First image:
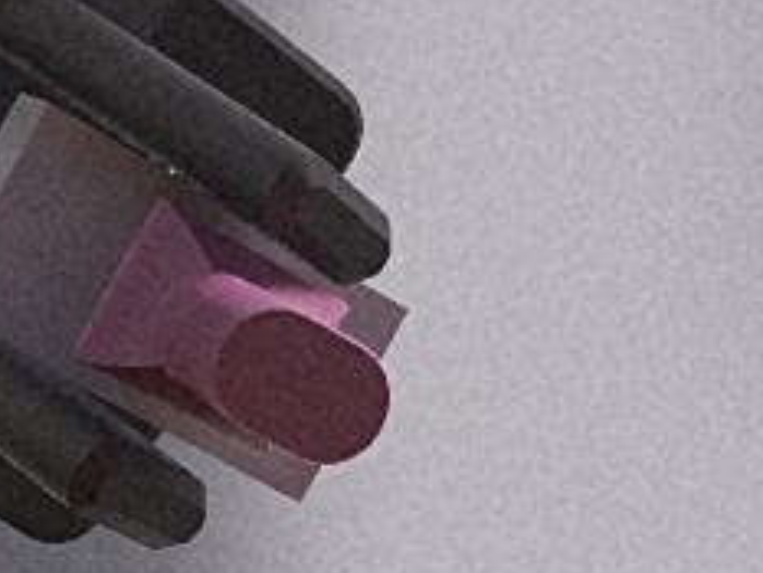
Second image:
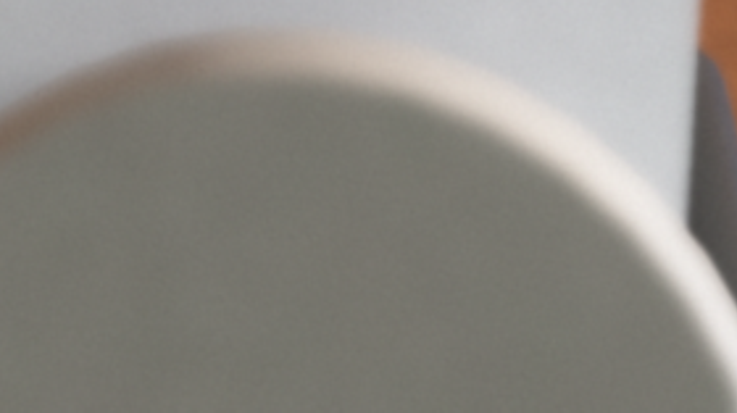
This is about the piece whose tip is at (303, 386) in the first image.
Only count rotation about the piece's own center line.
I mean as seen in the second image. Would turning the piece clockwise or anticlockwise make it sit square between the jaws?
Anticlockwise

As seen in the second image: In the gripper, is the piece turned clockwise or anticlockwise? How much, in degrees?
6° clockwise
